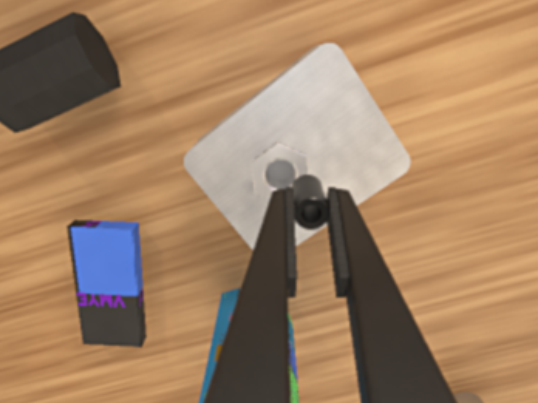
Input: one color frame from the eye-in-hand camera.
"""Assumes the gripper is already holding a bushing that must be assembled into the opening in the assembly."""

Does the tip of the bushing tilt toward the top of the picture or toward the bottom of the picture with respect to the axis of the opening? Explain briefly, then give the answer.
Tip at (306, 189)
10 mm back along its center line: (309, 201)
If it were straight, that would be at (309, 198)
The difference has a component of 2.8 px toward the bottom of the picture
At about 3.32 px/mm, that's 2.8 / 3.32 = 0.8 mm
Its tail end leans asin(0.8 / 10) = 5° that way, so its tip points toward the top of the picture
=> Up

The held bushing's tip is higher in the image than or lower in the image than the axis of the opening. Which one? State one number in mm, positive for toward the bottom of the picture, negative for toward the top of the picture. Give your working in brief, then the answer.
Tip at (306, 189), opening at (280, 175)
Gap along the axis ≈ 20.2 mm
Pushed straight in, it lands at (302, 173)
Its miss has a component of 2.3 px toward the top of the picture
Scale that way ≈ 2.78 px/mm
Offset = 2.3 / 2.78 = 0.8 mm
=> -0.8

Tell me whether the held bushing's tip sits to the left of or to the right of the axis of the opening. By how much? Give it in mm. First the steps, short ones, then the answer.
Tip at (306, 189), opening at (280, 175)
Gap along the axis ≈ 20.2 mm
Pushed straight in, it lands at (302, 173)
Its miss has a component of 21.8 px to the right
Scale that way ≈ 2.84 px/mm
Offset = 21.8 / 2.84 = 7.7 mm
=> 7.7 mm right
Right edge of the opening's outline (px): (296, 175)
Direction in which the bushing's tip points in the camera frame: [0.04, -0.46, 0.89]
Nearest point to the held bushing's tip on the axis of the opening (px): (281, 191)
